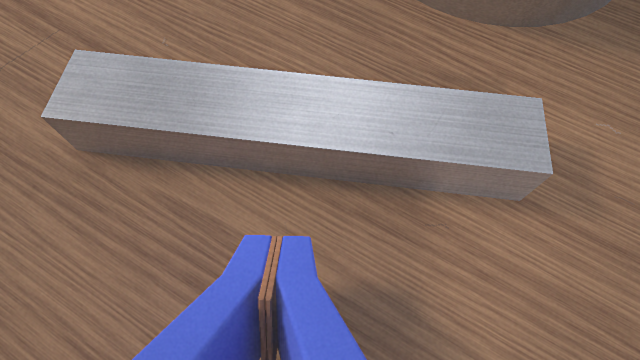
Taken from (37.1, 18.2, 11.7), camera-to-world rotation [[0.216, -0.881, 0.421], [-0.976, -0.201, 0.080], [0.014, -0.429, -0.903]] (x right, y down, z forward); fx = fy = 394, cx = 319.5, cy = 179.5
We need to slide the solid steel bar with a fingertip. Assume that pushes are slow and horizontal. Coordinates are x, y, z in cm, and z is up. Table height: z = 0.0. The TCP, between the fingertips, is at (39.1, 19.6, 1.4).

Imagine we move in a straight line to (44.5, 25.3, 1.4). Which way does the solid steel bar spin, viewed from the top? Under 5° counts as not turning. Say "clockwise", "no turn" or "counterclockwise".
clockwise

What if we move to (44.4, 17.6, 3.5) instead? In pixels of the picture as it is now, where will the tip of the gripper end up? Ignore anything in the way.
(395, 76)
